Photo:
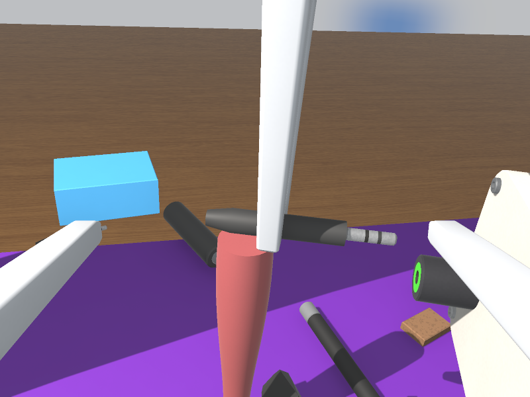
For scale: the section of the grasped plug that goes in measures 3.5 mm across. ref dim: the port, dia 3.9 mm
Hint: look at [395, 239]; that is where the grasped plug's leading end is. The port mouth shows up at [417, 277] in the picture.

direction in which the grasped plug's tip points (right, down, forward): [0.99, 0.11, -0.05]
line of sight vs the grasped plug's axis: 77.7 degrees
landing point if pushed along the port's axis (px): [421, 243]
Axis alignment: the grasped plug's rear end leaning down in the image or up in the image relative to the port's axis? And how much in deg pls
1.8 degrees down
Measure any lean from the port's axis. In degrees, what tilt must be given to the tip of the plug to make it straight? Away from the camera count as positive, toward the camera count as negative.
-2.9°
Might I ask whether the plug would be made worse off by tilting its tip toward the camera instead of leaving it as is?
No
